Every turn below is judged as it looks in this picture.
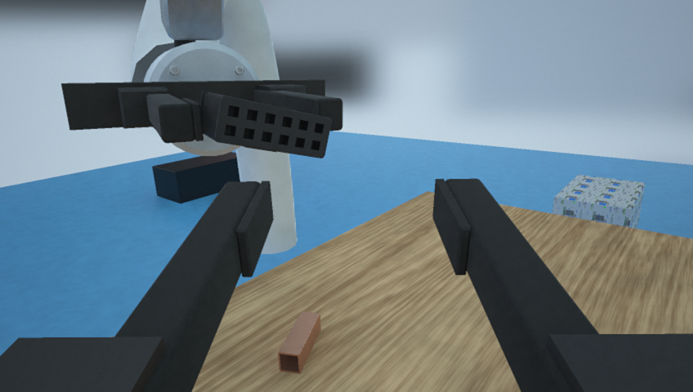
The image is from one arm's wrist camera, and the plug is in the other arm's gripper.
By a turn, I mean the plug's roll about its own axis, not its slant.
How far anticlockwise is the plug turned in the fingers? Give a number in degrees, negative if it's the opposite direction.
-13.9

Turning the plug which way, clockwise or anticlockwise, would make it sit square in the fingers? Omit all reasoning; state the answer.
Anticlockwise
